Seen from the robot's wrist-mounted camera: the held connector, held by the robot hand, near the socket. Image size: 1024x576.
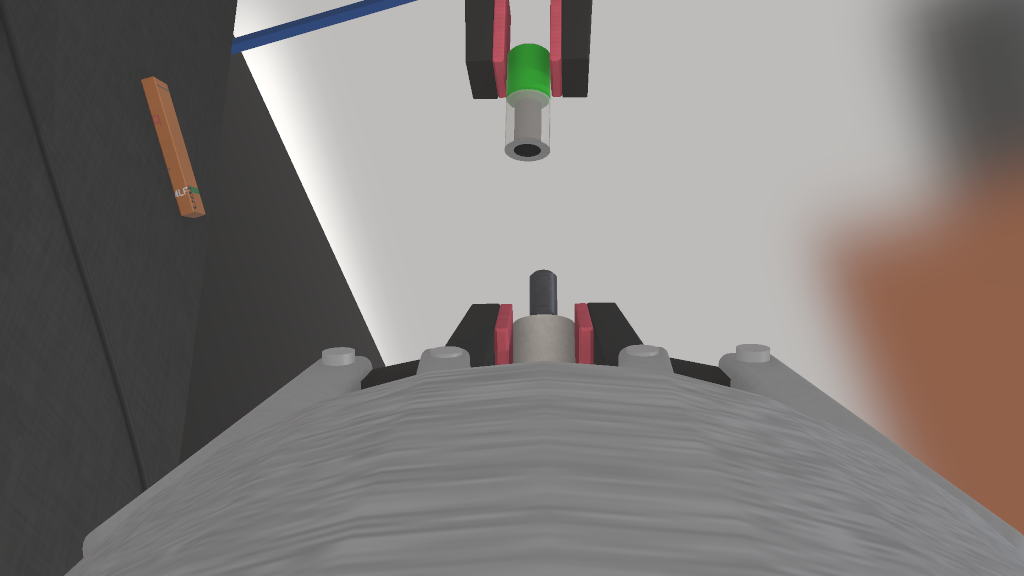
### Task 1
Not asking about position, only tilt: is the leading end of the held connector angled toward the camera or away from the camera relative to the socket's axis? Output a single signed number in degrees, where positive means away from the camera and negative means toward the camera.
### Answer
2

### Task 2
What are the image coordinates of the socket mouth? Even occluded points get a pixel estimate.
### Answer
x=527, y=150

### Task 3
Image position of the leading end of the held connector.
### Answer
x=543, y=273

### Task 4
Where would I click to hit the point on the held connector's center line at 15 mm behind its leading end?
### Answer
x=543, y=344

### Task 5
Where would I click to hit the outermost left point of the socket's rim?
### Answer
x=513, y=150

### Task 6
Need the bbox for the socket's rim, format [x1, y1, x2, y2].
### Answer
[513, 143, 540, 156]

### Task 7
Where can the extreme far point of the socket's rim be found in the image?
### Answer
x=527, y=156

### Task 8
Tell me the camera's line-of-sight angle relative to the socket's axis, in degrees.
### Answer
61 degrees

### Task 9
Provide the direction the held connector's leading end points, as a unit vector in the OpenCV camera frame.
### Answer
[0.00, -0.93, 0.37]

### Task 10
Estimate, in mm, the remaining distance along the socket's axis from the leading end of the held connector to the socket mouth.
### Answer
28.1 mm

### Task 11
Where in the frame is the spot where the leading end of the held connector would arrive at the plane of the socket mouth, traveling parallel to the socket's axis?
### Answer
x=544, y=149

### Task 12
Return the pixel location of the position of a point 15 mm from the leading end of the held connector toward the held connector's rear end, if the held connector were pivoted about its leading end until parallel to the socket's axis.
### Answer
x=542, y=344
